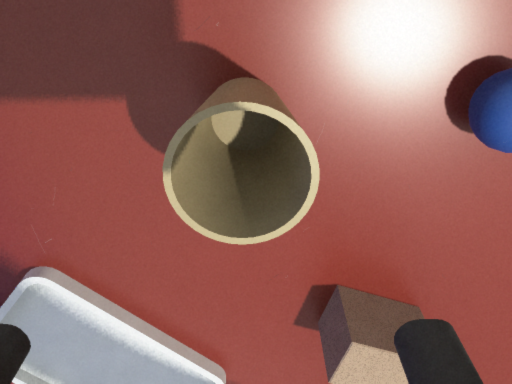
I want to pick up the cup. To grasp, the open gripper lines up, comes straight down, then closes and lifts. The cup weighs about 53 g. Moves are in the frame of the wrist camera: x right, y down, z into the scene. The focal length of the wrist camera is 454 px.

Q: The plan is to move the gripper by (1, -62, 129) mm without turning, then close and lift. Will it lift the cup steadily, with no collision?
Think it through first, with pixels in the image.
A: Open fingertips: (164, 127) and (316, 125)
Their height above the table: 51 mm
Way in: clear.
The fingers overlap it by 37 mm from their tips.
Width at the pads: 64 mm
Once gripped, the pads press on it about 20° from head-on.
Weight: about 53 g
Center of mass: (243, 141), 11 mm horizontally from the middle of where it's gripped
The pads can hold that.
Answer: Yes

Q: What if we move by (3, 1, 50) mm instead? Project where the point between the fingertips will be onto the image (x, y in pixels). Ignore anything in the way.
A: (236, 287)

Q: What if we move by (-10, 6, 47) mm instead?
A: (195, 307)

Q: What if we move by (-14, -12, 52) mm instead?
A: (183, 247)

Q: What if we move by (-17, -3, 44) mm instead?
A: (170, 280)

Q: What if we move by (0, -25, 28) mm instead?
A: (222, 210)
